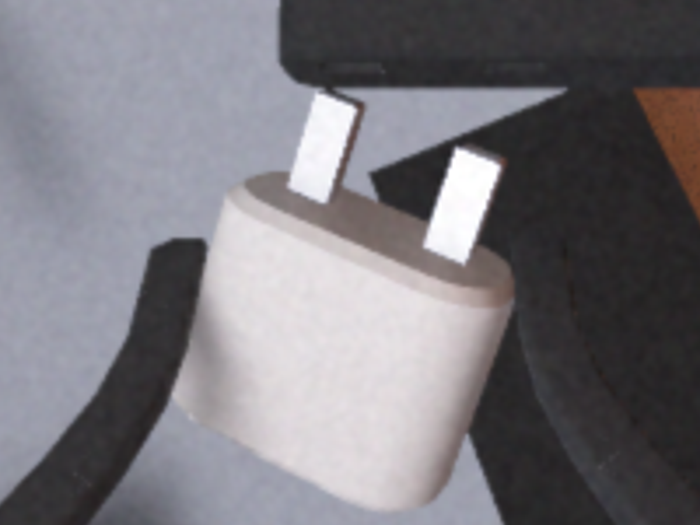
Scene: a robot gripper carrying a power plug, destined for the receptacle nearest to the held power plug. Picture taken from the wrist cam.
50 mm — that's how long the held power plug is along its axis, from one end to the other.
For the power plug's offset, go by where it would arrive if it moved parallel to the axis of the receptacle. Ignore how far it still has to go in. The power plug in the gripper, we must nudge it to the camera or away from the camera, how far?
To the camera, 7 mm.

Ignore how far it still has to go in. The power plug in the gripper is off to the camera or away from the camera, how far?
Away from the camera, 7 mm.

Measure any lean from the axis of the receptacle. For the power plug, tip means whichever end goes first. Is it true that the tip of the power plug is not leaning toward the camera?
No

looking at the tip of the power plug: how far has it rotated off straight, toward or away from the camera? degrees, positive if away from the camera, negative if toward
-22°

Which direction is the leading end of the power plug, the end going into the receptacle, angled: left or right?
right

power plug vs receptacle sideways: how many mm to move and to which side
3 mm, right

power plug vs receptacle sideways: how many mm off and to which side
3 mm, left

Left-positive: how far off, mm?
3 mm
